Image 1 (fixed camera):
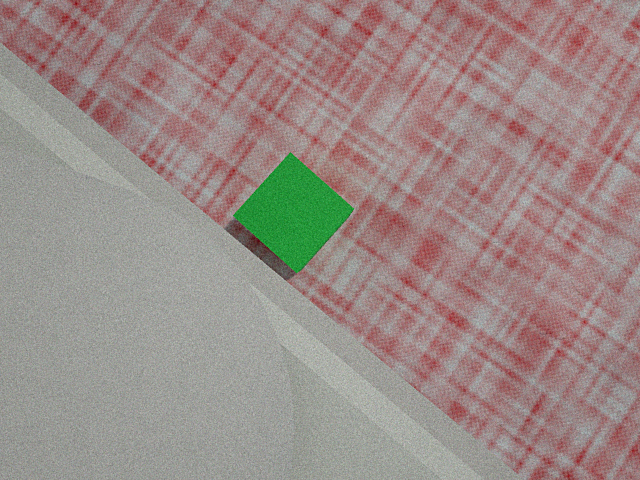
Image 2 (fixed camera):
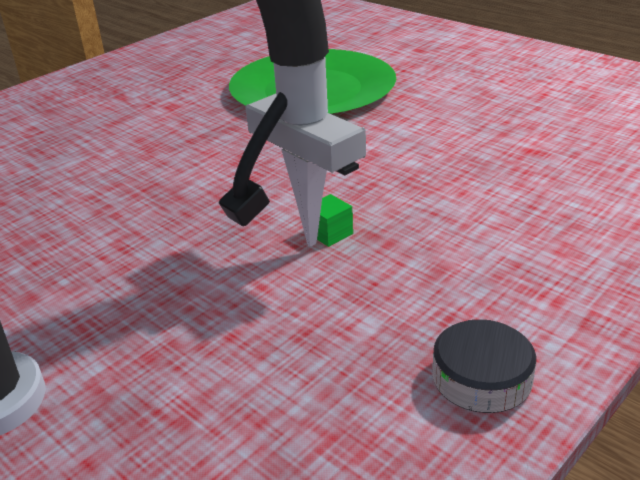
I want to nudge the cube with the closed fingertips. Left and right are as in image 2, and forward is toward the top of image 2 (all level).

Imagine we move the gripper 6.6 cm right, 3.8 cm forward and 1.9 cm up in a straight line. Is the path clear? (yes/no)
no
